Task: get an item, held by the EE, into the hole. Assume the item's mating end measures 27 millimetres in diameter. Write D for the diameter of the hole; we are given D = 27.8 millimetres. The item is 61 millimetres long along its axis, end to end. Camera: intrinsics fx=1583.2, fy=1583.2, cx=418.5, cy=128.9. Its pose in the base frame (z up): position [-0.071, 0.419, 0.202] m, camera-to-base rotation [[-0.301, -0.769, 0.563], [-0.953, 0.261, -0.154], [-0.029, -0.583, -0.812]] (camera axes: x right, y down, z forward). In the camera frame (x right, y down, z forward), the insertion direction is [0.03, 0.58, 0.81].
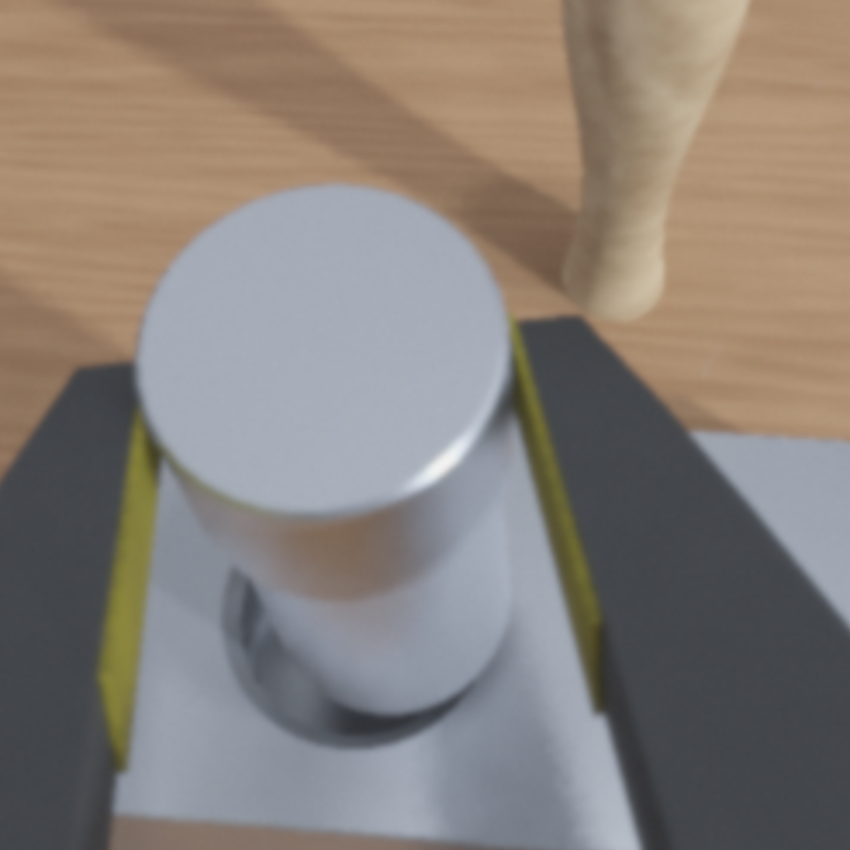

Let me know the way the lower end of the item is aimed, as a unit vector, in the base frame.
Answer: [-0.01, -0.05, -1.00]
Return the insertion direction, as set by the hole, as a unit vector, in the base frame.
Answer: [0.00, 0.00, -1.00]
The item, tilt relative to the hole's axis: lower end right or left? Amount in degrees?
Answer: right, 3 degrees
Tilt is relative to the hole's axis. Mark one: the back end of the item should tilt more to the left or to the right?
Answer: right
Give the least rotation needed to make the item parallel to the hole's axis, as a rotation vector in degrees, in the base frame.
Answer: [3, -1, 0]
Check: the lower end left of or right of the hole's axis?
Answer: right
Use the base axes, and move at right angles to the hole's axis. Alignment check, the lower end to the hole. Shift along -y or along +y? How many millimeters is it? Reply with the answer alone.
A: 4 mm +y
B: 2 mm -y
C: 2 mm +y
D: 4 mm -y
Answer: A
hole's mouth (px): (358, 607)
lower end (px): (392, 591)
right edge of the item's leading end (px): (508, 569)
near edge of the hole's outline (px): (375, 729)
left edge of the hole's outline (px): (239, 627)
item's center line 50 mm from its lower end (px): (336, 398)
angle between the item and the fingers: 59 degrees
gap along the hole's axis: 4 mm
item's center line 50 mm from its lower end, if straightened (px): (368, 395)
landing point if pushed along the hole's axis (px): (393, 603)
